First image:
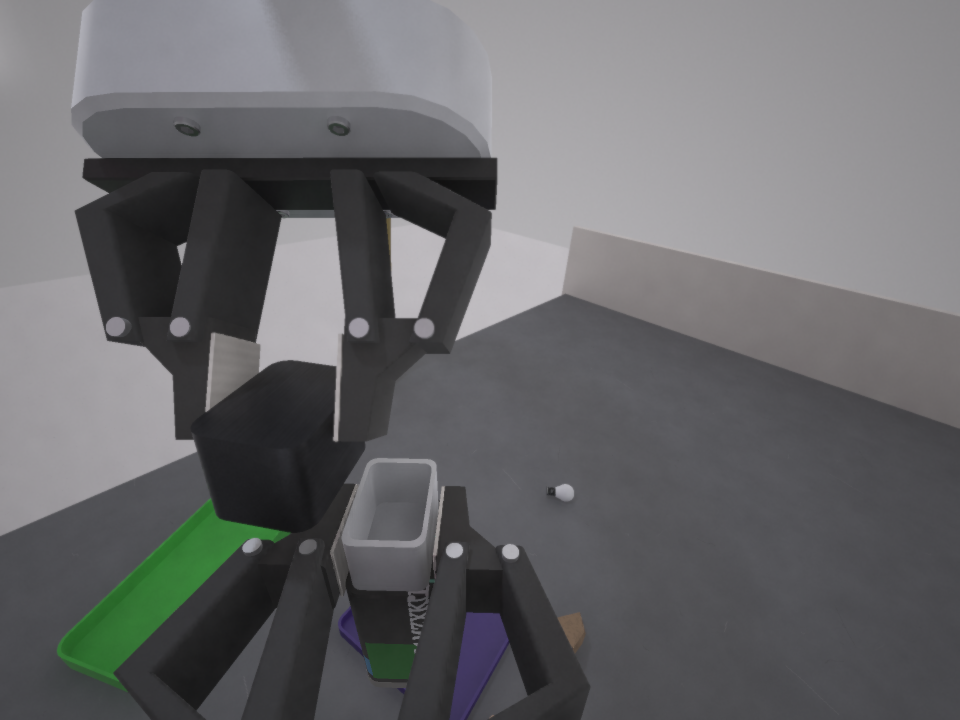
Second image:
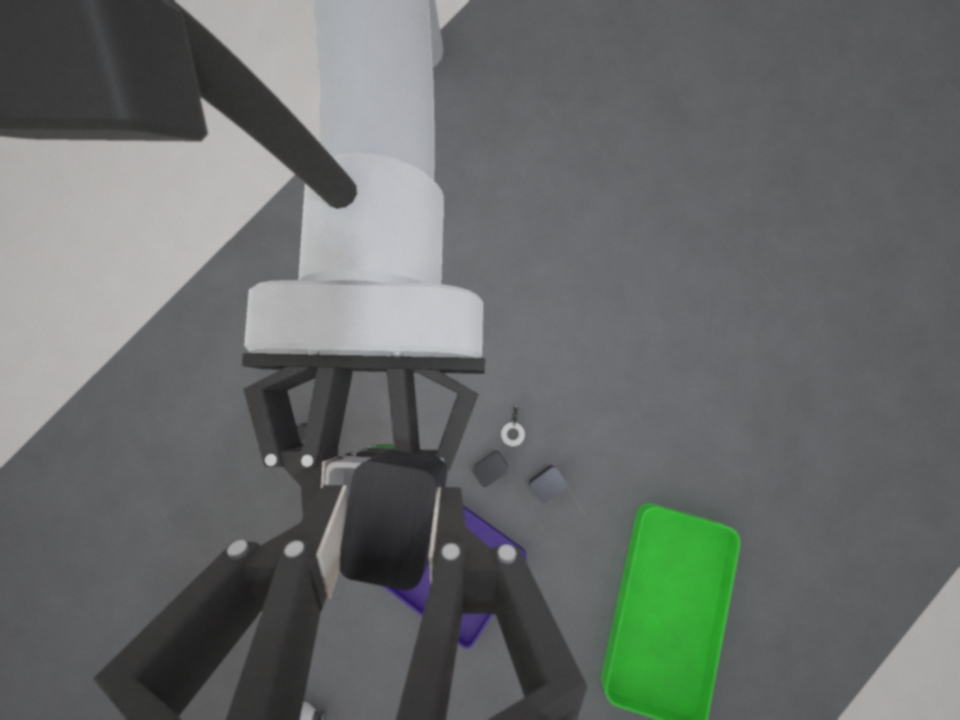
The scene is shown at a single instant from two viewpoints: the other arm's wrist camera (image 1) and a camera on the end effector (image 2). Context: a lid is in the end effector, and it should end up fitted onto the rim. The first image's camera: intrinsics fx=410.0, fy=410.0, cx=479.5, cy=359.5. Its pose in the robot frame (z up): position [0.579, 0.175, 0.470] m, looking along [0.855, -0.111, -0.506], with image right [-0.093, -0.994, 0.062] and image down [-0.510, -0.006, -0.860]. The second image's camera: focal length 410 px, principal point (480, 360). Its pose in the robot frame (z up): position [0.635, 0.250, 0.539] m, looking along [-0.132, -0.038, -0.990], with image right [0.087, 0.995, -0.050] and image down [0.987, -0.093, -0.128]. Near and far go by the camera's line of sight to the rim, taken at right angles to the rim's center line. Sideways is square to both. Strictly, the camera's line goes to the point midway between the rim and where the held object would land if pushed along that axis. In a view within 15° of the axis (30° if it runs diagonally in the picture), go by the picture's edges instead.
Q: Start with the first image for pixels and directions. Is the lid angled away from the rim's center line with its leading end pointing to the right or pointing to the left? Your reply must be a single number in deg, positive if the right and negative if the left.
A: -5
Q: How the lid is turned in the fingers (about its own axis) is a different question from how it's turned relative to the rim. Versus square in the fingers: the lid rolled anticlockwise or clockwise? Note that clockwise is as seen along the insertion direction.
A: clockwise
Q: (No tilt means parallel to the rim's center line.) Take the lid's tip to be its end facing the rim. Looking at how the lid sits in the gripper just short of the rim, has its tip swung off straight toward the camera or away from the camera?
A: Its tip has swung 2° toward the camera.
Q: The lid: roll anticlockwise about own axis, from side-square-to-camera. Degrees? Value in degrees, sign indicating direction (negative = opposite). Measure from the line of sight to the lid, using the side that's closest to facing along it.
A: -35
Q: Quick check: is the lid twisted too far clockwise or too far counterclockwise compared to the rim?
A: clockwise
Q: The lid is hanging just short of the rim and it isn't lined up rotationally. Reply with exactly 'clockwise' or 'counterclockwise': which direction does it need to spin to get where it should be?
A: counterclockwise
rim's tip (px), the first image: (393, 497)
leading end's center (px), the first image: (298, 474)
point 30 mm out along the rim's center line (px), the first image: (383, 419)
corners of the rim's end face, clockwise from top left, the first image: (368, 457), (437, 459), (424, 547), (338, 545)
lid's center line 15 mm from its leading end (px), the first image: (291, 430)
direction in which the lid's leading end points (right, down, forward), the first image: [-0.08, 0.89, 0.45]
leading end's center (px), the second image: (406, 502)
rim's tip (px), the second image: (352, 504)
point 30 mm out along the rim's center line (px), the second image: (324, 524)
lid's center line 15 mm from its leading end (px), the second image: (395, 514)
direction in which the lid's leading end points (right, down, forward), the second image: [0.07, 0.07, 1.00]
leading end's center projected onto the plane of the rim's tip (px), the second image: (412, 495)
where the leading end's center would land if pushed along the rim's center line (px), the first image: (308, 507)
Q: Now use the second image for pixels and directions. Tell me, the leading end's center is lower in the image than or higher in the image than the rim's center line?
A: higher
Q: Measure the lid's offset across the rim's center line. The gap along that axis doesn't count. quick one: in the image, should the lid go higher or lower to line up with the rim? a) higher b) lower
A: b
